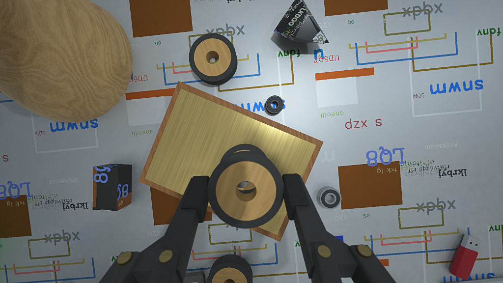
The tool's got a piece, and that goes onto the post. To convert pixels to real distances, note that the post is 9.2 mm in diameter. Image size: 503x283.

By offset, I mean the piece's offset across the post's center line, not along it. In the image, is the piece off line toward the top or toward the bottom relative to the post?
Toward the bottom
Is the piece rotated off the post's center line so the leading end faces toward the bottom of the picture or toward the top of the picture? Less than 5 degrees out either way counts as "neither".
neither
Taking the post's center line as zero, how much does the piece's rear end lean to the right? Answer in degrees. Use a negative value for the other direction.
2
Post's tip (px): [240, 180]
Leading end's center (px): [246, 184]
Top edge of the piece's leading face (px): [246, 150]
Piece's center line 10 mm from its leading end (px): [246, 189]
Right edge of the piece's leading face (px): [280, 184]
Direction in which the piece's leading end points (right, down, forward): [-0.02, -0.05, 1.00]
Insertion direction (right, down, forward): [0.02, -0.03, 1.00]
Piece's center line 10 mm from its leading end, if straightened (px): [245, 189]
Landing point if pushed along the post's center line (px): [246, 184]
